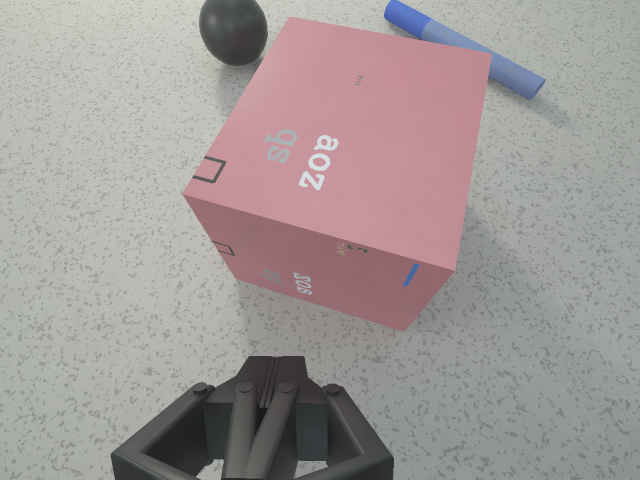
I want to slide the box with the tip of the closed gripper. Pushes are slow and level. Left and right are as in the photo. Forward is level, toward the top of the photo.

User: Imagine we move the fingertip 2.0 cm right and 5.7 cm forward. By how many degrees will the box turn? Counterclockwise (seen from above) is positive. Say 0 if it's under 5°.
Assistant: 0

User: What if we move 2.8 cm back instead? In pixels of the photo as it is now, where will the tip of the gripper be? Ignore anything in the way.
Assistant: (273, 465)

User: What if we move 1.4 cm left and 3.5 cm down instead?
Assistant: (258, 388)

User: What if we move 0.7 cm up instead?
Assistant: (275, 379)

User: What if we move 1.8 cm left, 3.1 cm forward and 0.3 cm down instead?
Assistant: (242, 307)

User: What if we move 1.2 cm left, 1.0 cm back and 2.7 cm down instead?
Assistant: (256, 412)
